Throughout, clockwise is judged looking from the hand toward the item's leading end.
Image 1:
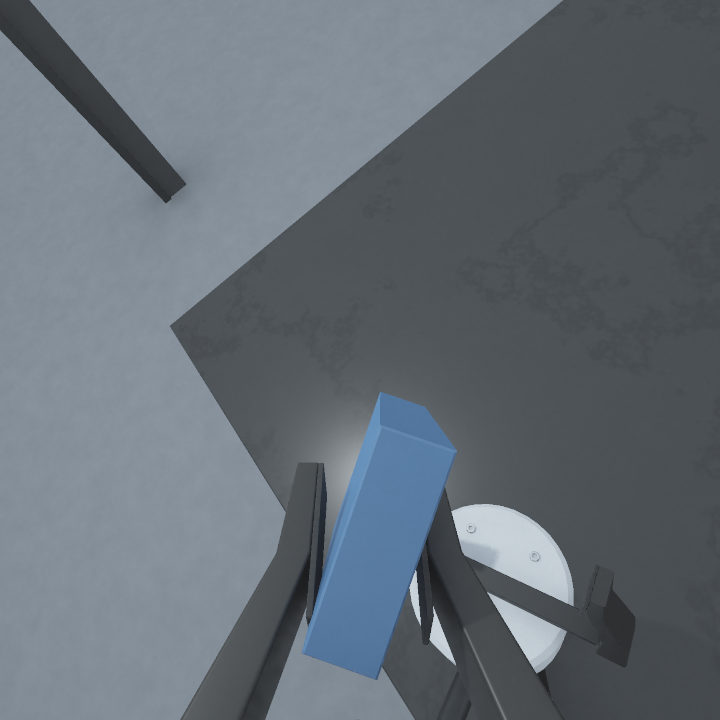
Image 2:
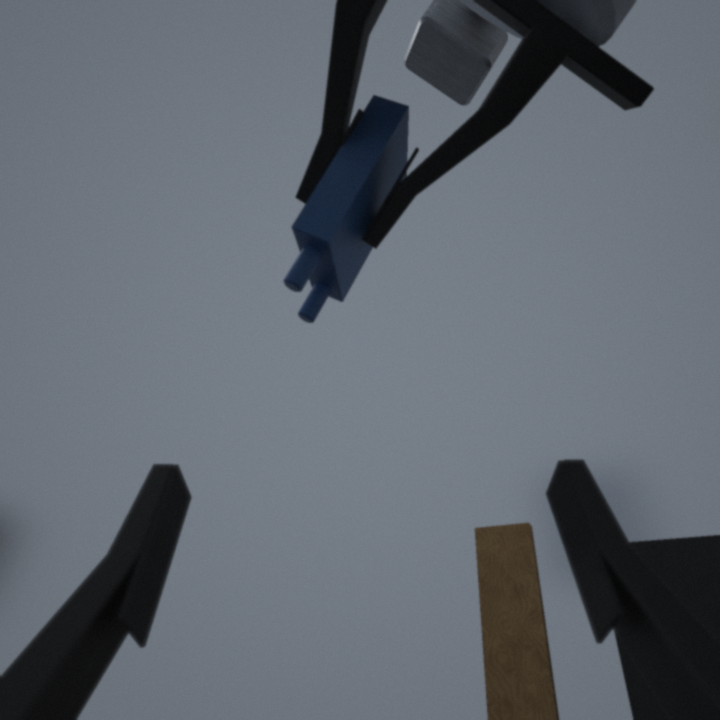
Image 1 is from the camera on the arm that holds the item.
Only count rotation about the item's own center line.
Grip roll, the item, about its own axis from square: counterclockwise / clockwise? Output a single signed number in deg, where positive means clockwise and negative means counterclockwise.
19
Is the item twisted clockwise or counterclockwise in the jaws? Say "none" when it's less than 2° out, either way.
Clockwise
